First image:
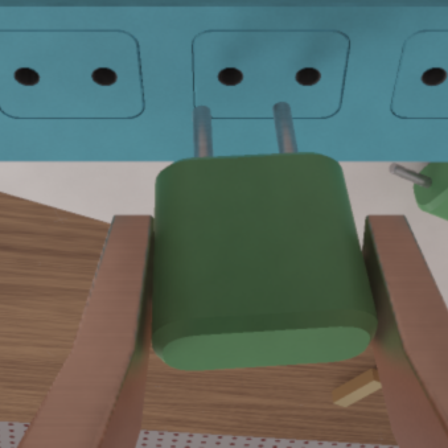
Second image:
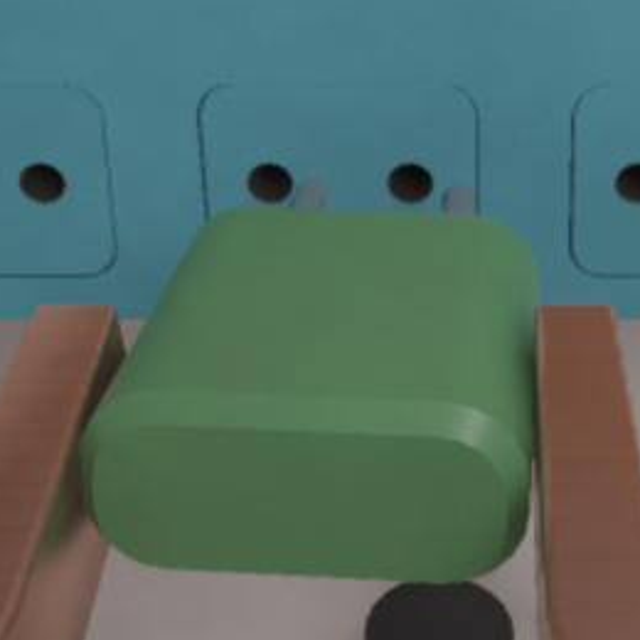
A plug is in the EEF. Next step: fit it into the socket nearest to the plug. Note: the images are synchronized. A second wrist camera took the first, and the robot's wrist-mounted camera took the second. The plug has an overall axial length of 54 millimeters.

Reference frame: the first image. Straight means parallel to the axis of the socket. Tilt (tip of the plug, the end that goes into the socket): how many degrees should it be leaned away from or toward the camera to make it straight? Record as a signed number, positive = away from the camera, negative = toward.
4.0°

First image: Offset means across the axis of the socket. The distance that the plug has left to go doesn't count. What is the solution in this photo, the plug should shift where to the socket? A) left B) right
B

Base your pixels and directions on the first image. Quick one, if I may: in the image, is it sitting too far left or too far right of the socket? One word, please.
left

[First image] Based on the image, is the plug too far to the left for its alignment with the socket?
Yes

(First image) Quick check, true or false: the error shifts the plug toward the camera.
False

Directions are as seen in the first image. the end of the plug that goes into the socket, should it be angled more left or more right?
right
